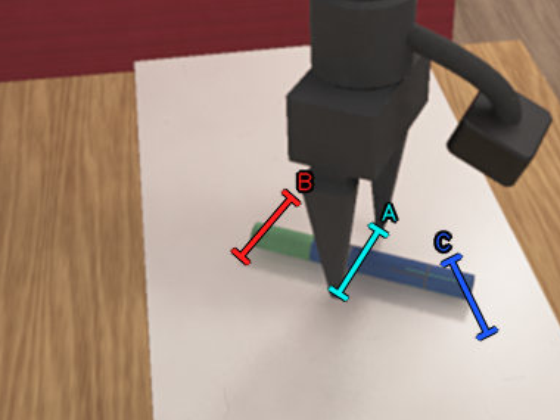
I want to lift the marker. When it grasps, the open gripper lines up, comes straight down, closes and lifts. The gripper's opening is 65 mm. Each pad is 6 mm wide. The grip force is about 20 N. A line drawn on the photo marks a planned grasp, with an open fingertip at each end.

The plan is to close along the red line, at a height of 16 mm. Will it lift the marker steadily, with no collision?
No.
